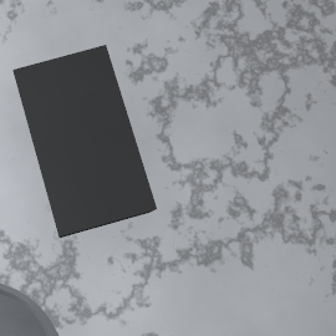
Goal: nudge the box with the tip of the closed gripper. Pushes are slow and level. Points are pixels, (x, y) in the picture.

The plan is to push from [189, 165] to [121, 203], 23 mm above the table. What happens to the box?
It slides, and turns clockwise by about 25° (seen from above).
